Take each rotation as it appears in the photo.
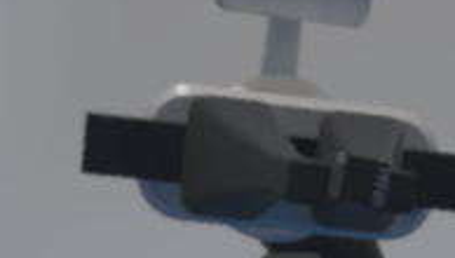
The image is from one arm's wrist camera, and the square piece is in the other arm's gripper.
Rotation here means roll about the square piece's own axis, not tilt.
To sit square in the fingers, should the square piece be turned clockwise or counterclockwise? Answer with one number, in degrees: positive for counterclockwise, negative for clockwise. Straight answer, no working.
5
